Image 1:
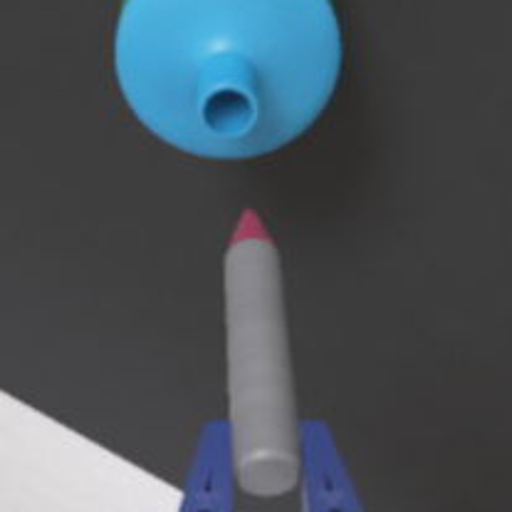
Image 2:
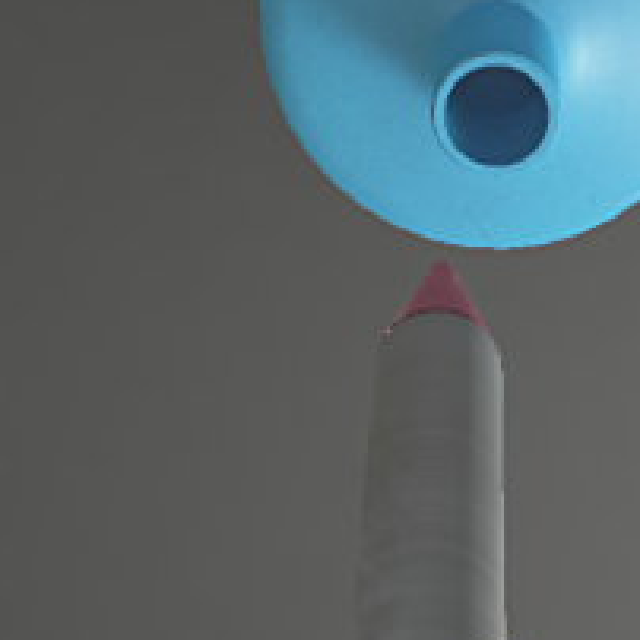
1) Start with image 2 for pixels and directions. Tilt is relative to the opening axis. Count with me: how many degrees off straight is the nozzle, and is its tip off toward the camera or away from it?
2 degrees, toward the camera.

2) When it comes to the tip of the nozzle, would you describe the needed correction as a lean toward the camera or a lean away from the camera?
Away

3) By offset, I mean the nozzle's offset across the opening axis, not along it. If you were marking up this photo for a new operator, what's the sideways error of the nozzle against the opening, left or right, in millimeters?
Left, 5.7 mm

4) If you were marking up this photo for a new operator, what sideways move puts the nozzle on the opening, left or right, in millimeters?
Right, 5.7 mm
